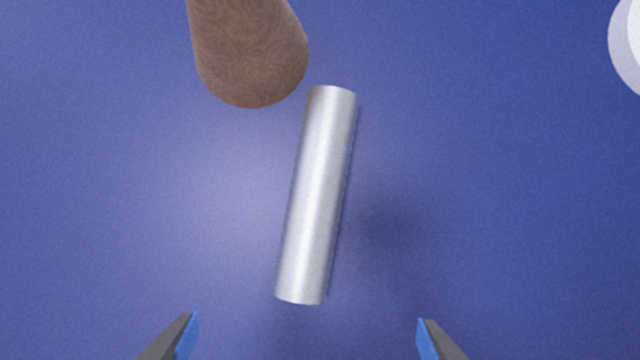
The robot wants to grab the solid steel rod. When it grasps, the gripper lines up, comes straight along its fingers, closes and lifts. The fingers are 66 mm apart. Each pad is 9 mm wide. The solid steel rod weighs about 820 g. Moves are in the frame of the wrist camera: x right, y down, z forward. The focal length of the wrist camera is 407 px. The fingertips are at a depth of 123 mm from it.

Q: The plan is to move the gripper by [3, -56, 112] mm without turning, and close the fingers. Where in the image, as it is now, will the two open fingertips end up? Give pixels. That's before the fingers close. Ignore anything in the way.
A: [261, 158] and [375, 162]

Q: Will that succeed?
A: No
